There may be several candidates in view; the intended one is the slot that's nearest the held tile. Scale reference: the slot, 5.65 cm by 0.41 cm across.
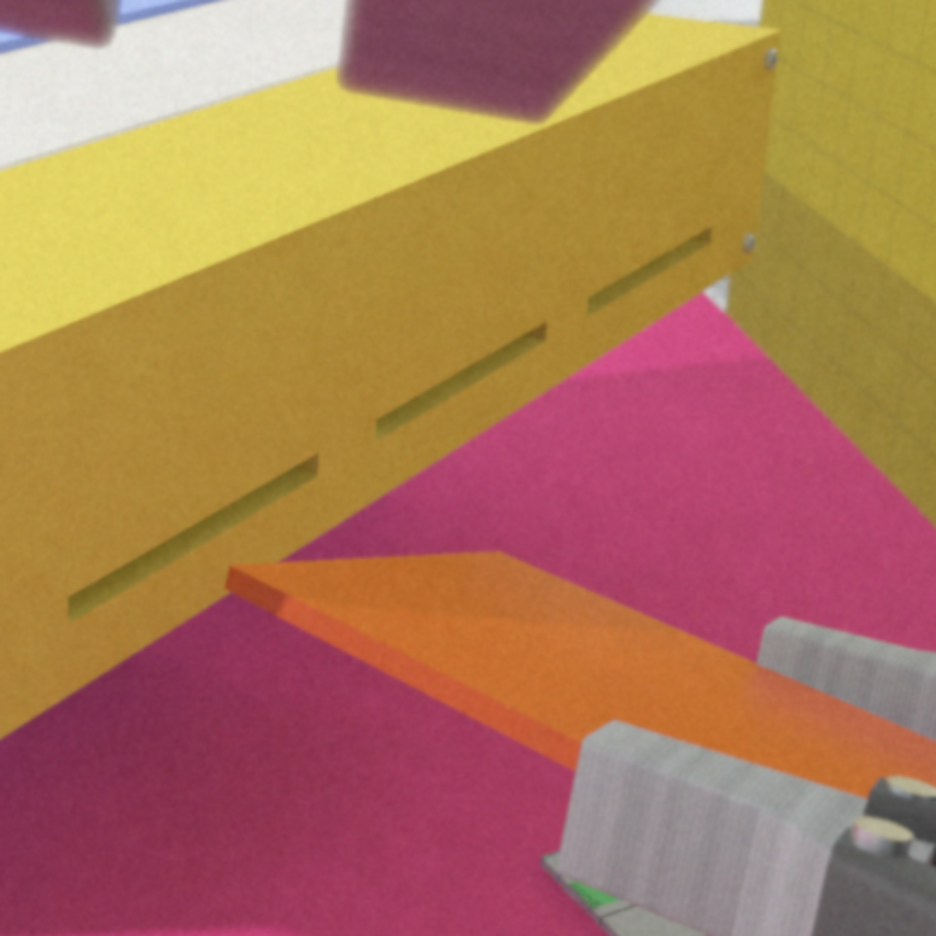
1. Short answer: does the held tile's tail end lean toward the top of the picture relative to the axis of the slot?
no
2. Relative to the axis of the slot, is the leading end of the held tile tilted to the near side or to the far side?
far side
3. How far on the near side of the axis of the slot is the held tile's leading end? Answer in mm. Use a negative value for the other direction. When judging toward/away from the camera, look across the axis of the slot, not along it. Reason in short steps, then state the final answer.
Leading end at (371, 567), slot at (203, 531)
Gap along the axis ≈ 29.7 mm
Pushed straight in, it lands at (198, 505)
Its miss has a component of 13.3 px to the near side
Scale that way ≈ 3.96 px/mm
Offset = 13.3 / 3.96 = 3.4 mm
So: 3.4
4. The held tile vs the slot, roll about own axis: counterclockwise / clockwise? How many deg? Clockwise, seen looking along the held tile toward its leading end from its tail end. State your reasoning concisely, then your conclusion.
Across its leading end, its midline runs from (369, 578) to (374, 557)
Matched to the slot, that would run from (371, 577) to (372, 557)
So it's rolled about 19° clockwise
So: clockwise, 19°
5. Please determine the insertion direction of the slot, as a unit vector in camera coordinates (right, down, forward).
[-0.79, -0.25, 0.56]
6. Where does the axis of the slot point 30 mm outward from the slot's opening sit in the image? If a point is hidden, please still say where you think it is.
(376, 595)
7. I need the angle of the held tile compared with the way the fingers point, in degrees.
15°
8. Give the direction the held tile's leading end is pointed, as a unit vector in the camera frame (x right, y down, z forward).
[-0.69, -0.29, 0.66]
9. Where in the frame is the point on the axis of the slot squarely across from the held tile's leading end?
(375, 594)
